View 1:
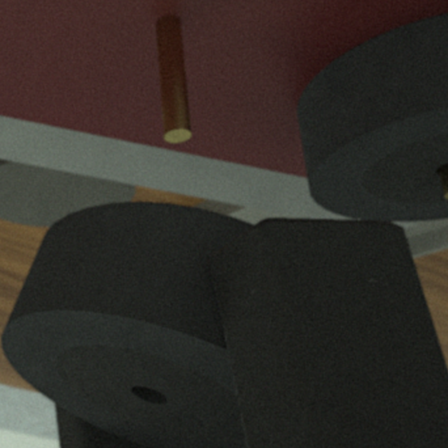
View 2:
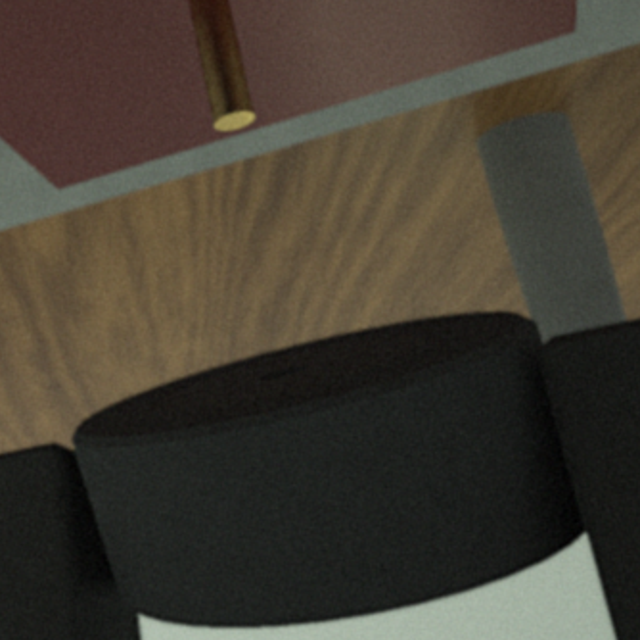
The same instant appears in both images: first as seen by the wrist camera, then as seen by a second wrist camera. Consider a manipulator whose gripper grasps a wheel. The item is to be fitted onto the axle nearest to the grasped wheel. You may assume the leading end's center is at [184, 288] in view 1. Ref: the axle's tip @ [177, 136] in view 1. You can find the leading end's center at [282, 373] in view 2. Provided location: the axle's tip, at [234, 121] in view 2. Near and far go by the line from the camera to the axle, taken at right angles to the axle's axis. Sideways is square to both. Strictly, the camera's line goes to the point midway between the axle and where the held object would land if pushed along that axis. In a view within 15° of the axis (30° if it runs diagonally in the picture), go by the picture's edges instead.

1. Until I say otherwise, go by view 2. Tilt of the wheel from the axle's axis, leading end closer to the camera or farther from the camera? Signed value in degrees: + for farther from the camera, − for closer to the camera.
-20
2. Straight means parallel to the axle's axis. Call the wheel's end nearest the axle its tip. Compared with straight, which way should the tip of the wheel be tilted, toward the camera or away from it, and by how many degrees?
Away from the camera, 20°
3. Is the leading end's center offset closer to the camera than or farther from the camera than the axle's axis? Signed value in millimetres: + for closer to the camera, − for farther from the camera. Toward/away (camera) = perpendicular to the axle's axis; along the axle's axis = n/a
-1.7
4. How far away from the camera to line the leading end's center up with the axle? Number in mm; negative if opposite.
-1.7
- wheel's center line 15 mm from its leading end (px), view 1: [155, 375]
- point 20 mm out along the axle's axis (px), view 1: [186, 245]
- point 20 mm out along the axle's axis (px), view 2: [271, 294]
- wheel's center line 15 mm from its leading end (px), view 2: [327, 513]
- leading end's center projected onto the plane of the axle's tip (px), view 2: [230, 128]
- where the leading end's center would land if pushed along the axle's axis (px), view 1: [171, 131]
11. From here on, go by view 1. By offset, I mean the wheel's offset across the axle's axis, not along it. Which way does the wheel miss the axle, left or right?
left
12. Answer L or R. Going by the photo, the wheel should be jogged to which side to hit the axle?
R
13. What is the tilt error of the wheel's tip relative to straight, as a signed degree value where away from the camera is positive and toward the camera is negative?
+11°
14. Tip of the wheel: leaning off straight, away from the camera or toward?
Away
